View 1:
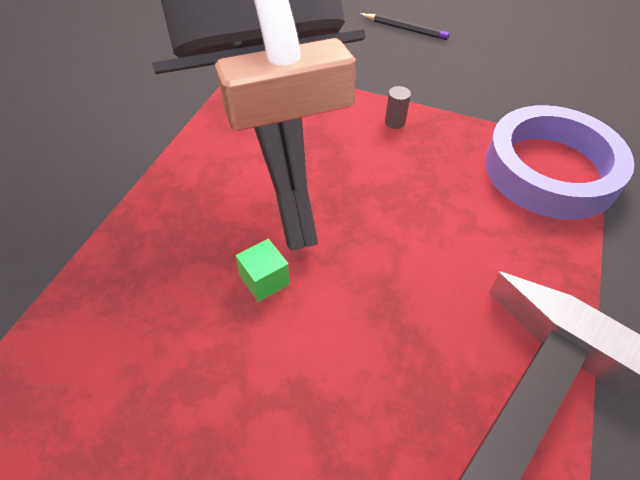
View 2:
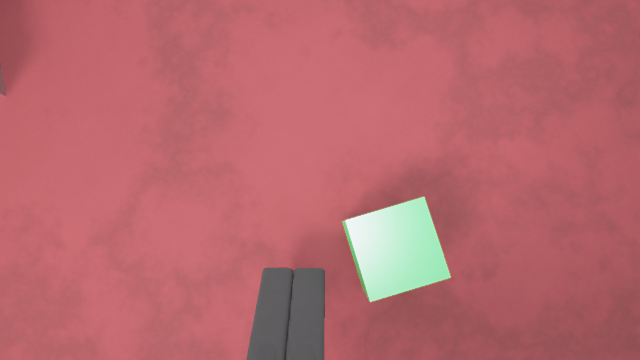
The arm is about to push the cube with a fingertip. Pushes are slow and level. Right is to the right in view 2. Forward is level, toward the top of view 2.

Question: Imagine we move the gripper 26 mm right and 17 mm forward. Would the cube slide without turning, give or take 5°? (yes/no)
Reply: no

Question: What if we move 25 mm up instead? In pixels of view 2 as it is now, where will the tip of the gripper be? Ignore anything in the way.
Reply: [286, 302]
